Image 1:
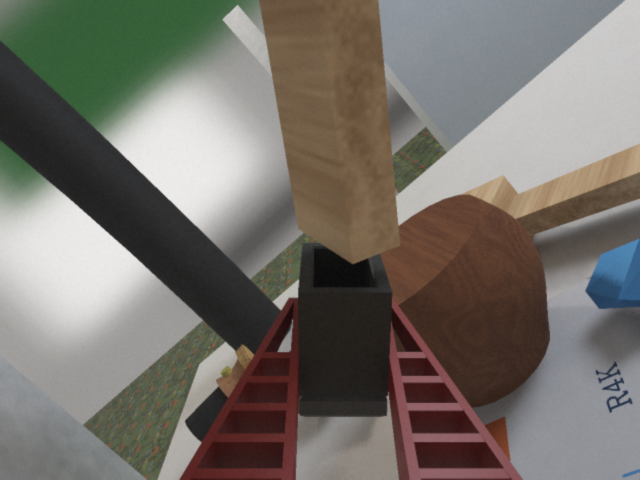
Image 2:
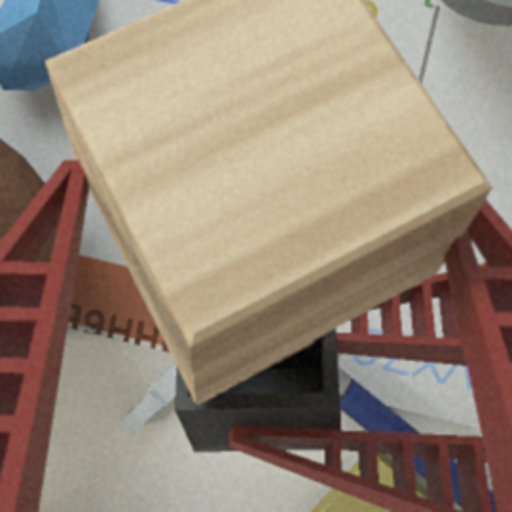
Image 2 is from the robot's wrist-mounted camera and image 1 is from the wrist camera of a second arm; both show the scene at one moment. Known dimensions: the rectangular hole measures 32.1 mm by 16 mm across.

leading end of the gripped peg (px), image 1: (345, 236)
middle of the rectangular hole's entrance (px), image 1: (342, 264)
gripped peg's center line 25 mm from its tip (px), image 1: (334, 151)
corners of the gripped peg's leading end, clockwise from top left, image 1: (298, 229), (340, 214), (400, 245), (352, 264)
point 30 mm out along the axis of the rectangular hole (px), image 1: (343, 158)
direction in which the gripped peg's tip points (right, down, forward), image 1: [0.14, 0.90, 0.41]
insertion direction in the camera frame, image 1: [0.00, 0.95, 0.31]
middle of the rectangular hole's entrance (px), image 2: (256, 360)
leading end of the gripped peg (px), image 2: (241, 345)
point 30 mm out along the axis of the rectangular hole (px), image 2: (245, 312)
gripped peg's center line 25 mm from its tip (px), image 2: (244, 318)
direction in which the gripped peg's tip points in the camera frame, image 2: [-0.01, 0.47, 0.88]
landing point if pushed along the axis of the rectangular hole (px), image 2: (244, 356)
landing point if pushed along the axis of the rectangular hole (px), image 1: (345, 261)
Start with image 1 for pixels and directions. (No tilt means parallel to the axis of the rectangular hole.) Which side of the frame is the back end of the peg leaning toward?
Left
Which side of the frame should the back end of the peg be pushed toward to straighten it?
Right
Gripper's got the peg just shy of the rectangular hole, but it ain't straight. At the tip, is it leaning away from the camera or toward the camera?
Away
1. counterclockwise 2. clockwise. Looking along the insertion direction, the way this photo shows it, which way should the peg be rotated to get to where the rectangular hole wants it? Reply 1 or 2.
2
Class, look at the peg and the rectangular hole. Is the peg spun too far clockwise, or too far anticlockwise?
anticlockwise
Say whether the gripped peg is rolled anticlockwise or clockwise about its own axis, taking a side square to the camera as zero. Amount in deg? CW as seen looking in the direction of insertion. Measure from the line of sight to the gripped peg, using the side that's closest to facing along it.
28.2° anticlockwise
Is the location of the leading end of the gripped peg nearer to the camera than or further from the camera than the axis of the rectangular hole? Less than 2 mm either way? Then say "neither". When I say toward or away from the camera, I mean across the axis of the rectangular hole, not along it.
further
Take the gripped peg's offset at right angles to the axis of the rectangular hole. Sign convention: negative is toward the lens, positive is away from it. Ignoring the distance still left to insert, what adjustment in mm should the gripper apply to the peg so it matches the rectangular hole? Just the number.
-3
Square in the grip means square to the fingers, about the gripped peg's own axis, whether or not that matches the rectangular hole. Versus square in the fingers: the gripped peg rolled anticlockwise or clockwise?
anticlockwise
